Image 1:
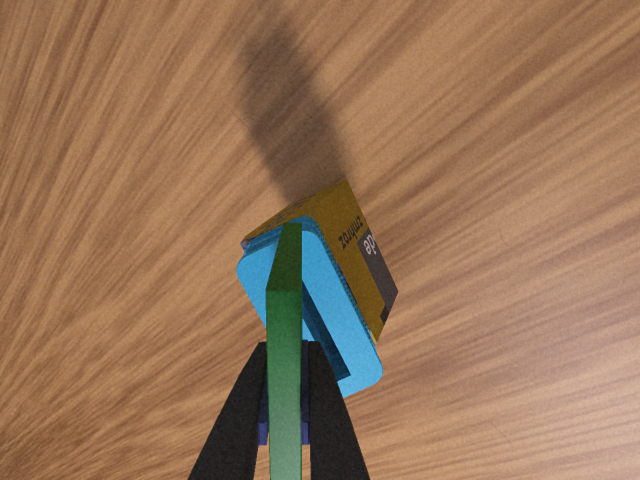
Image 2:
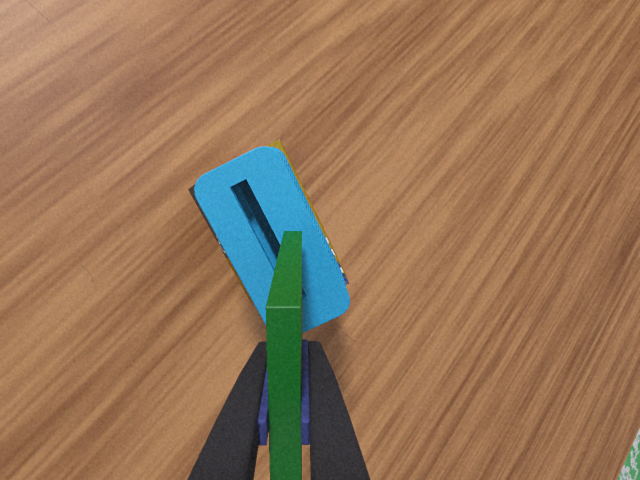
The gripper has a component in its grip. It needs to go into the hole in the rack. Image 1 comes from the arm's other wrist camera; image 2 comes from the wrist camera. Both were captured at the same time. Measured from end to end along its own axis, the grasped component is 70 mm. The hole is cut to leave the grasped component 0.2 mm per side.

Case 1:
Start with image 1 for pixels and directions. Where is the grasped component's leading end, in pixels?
[293, 289]
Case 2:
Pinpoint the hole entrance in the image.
[317, 327]
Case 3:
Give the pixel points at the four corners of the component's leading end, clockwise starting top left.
[283, 222], [302, 222], [302, 351], [285, 351]
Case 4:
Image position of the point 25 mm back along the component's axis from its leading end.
[291, 317]
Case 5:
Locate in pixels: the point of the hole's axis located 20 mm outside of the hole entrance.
[319, 352]
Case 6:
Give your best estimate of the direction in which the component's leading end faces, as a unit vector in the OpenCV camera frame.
[-0.02, -0.21, 0.98]
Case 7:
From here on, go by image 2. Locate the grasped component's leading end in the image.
[293, 297]
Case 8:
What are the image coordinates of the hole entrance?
[269, 243]
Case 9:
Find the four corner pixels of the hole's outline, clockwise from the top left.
[229, 187], [246, 178], [306, 296], [291, 303]
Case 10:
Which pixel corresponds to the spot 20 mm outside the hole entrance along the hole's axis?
[264, 257]
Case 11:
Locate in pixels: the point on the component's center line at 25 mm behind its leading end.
[291, 326]
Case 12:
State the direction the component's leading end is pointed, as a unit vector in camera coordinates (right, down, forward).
[-0.02, -0.21, 0.98]
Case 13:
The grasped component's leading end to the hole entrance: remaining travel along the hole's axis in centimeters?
0.72 cm
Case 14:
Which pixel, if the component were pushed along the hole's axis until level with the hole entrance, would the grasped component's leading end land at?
[293, 290]
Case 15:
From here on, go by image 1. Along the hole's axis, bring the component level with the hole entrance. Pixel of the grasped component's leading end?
[293, 282]
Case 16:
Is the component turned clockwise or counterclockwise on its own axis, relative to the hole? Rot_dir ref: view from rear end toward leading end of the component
Clockwise
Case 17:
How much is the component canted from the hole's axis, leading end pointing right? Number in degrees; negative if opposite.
0
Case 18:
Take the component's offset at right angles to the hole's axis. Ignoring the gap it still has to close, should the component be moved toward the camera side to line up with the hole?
No
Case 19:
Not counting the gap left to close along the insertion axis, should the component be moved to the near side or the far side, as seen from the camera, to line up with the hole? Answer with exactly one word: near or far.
far
